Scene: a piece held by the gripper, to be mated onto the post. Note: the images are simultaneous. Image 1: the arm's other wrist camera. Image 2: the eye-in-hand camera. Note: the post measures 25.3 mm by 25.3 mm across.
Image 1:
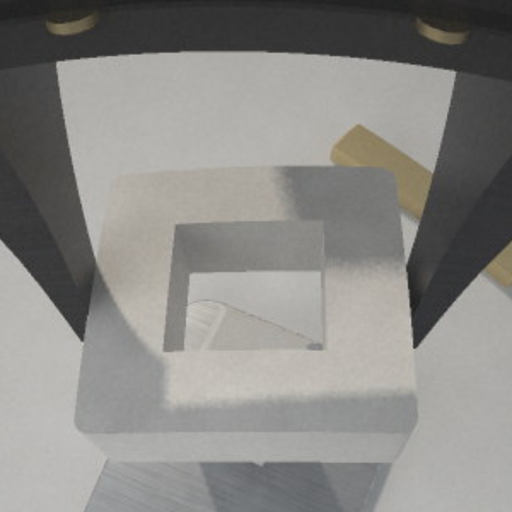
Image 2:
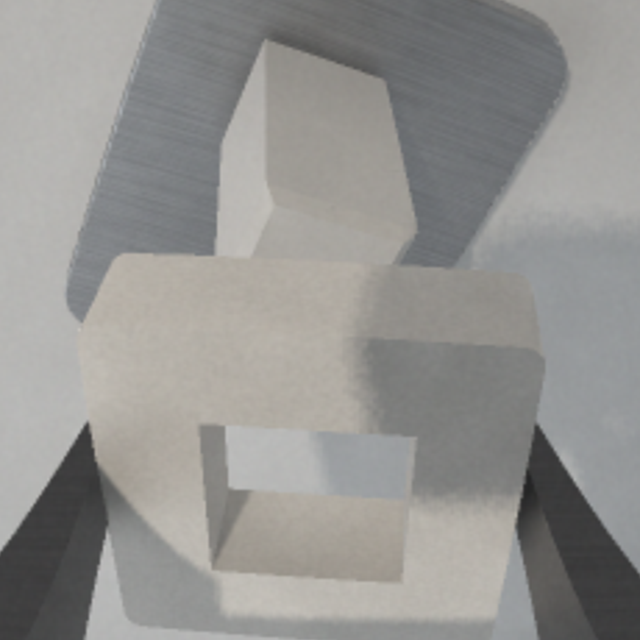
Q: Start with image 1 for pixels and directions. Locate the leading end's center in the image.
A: (253, 327)
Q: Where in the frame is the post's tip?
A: (249, 364)
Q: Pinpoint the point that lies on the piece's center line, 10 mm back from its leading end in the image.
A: (249, 300)
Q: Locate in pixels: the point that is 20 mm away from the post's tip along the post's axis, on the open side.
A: (254, 335)
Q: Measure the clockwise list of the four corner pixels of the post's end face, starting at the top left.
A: (226, 310), (307, 344), (273, 422), (189, 386)
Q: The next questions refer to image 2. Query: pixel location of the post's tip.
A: (313, 276)
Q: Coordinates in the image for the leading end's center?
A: (317, 426)
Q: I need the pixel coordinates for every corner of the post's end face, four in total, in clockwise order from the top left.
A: (274, 204), (402, 244), (348, 340), (228, 307)
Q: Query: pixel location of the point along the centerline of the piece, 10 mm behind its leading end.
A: (310, 475)
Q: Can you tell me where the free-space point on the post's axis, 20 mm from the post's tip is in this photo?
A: (319, 362)
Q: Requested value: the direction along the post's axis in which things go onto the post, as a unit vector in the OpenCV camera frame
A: [-0.04, -0.73, 0.68]
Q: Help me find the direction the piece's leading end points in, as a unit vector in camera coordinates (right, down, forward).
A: [0.09, -0.64, 0.77]
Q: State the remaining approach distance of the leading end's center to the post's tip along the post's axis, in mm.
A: 30.5 mm
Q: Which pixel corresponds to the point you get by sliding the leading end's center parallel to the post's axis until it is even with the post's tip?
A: (308, 287)
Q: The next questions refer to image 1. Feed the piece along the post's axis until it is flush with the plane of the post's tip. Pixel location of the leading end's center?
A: (246, 373)
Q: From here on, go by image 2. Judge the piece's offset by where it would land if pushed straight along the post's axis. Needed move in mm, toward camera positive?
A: 2.3 mm
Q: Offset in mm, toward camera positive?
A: -2.3 mm
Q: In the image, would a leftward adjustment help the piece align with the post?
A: No
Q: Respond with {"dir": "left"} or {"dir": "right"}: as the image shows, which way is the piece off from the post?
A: {"dir": "left"}
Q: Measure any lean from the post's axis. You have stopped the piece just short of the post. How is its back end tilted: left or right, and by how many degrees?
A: Left, 7°
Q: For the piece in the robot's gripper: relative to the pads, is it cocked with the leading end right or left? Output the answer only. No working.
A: Right
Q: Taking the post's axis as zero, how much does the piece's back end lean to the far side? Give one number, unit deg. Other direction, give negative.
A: -8
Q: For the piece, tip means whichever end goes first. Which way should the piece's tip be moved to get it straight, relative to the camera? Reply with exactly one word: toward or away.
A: toward
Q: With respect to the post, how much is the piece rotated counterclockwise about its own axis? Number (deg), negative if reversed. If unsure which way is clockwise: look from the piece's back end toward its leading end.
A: 22
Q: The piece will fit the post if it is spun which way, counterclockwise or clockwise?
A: clockwise
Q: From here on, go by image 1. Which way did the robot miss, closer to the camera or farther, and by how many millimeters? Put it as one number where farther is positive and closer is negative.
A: -2.4 mm
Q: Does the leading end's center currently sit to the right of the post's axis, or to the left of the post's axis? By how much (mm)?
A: 0.5 mm left
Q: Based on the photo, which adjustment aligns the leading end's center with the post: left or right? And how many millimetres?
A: 0.5 mm right
